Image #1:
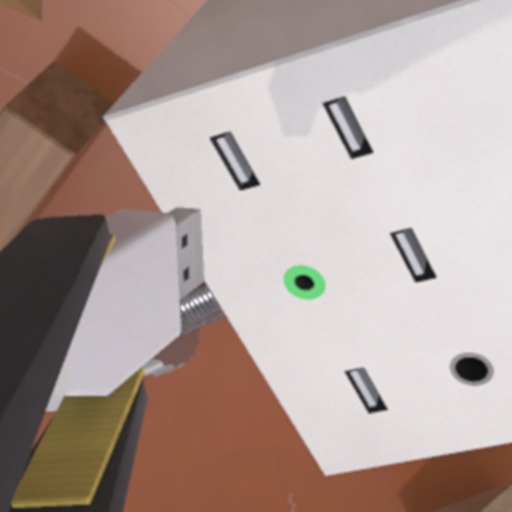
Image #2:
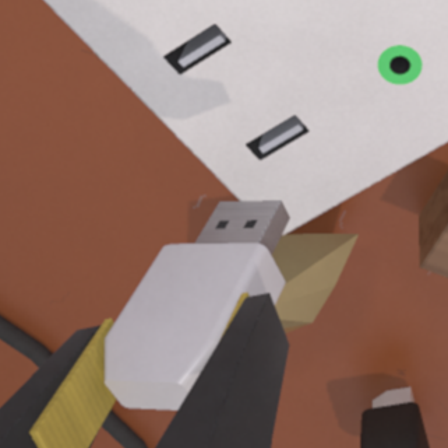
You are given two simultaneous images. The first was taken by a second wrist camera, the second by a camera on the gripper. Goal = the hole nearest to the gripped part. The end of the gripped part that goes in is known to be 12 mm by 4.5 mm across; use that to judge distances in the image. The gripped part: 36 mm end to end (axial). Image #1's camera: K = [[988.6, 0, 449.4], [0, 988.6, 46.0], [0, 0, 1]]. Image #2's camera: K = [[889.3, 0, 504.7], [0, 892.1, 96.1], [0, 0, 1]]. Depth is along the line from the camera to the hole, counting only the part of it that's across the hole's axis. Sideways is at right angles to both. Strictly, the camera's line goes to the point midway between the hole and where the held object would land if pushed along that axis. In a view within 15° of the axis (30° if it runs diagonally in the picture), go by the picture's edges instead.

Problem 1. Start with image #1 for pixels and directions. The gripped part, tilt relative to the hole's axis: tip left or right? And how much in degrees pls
right, 14 deg
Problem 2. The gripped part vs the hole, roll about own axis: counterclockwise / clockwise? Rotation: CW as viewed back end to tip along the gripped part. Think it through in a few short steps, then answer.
Across its tip, its midline runs from [188, 207] to [192, 279]
Matched to the hole, that would run from [177, 208] to [203, 279]
So it's rolled about 19° clockwise
Final answer: clockwise
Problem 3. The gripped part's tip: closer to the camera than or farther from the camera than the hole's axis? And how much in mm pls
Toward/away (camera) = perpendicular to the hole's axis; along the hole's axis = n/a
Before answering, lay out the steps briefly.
Image #1: tip at [190, 243], hole at [235, 161]
Image #2: tip at [255, 209], hole at [277, 137]
Let g be the gap along the axis, d the offset away from image #1's camera, and s the offset to the right in image #1
s ≈ 0.8 mm
In image #1 it looks 14.5 mm out along the axis: 0.63 g + 0.78 d = 14.5
In image #2 it looks -0.9 mm across the axis (right is positive): 1.0 d + 0.09 s = -0.9
Solving: g = 24.2 mm, d = -1.0 mm
Final answer: closer, 1.0 mm
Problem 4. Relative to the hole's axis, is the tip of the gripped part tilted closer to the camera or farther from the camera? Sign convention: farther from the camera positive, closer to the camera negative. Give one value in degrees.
12
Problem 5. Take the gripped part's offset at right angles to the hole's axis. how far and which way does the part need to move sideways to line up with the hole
0.8 mm left
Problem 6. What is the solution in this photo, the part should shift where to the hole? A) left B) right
A
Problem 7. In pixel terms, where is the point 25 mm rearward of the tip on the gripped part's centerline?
[97, 307]
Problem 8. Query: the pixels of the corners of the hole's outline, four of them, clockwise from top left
[208, 137], [230, 130], [261, 185], [239, 191]
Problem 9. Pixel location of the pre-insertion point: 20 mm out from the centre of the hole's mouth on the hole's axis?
[193, 229]
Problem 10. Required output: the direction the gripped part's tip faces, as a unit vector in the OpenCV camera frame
[0.25, -0.15, 0.96]
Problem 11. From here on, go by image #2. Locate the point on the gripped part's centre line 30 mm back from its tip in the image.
[172, 358]
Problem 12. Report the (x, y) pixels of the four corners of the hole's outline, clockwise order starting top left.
[244, 144], [295, 114], [310, 131], [259, 161]
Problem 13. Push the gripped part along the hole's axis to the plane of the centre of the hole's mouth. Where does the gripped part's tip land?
[273, 133]
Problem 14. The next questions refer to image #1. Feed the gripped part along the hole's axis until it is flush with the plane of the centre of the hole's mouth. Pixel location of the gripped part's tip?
[241, 160]
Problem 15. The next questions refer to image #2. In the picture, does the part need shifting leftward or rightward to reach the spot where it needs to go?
It needs shifting rightward.
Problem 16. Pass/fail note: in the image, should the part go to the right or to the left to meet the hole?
To the right
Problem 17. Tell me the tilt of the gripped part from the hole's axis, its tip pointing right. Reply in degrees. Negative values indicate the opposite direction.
12
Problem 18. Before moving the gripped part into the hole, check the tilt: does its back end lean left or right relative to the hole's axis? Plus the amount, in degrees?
left, 12 deg
